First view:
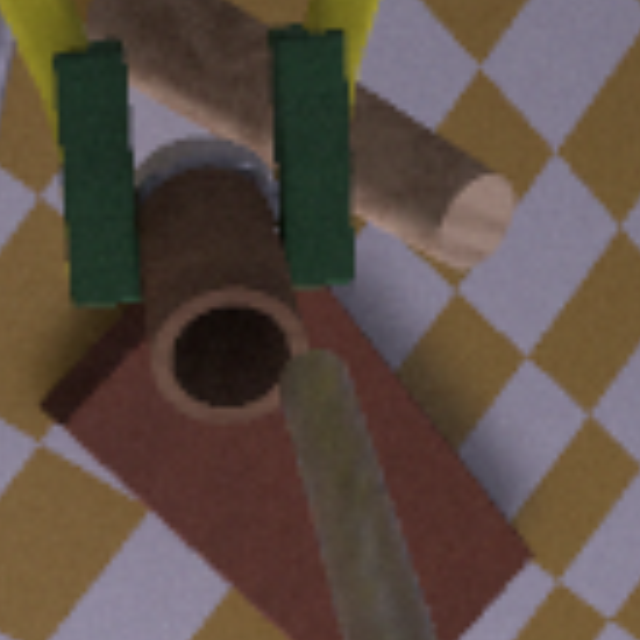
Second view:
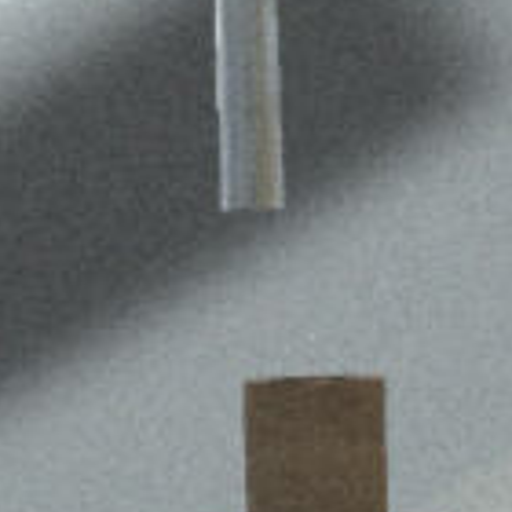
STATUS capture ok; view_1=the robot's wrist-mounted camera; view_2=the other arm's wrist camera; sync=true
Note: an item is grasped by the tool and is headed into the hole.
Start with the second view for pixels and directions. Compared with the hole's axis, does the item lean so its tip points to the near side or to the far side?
far side

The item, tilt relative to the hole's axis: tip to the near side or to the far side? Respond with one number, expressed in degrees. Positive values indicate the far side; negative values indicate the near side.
4

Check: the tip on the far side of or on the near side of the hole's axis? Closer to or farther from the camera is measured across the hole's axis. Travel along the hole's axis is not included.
near side

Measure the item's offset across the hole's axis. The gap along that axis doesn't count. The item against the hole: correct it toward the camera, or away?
away
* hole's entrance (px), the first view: [230, 357]
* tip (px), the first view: [313, 381]
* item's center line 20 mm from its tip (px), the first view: [343, 482]
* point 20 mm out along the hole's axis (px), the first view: [249, 457]
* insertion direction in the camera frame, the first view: [0.01, -0.43, 0.90]
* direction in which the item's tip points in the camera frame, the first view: [0.02, -0.35, 0.93]
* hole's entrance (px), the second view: [313, 378]
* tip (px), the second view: [252, 209]
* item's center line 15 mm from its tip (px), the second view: [248, 83]
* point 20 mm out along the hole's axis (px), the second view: [308, 219]
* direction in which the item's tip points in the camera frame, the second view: [0.03, 1.00, 0.00]
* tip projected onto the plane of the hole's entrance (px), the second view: [257, 383]
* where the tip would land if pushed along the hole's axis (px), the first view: [287, 283]

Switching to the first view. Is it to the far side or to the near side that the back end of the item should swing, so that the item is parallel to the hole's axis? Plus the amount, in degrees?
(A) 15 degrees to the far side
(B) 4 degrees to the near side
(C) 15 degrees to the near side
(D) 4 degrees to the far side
D

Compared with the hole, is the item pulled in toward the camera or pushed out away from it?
Pulled in
